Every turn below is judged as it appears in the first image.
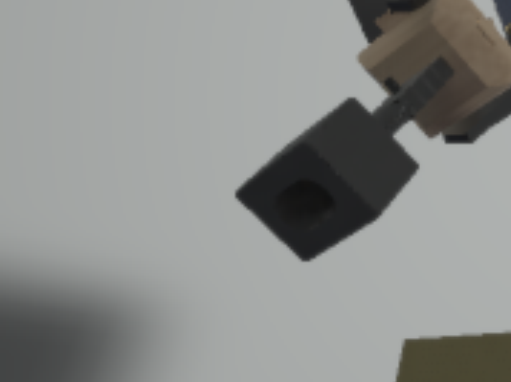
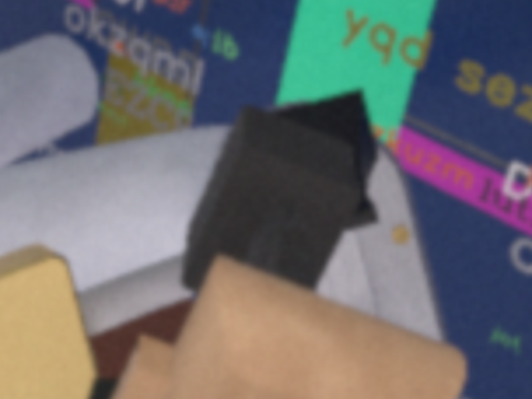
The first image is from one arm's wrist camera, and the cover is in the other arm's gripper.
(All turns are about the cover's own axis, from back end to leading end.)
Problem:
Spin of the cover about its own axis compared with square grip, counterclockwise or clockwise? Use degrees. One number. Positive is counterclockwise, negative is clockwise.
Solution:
24
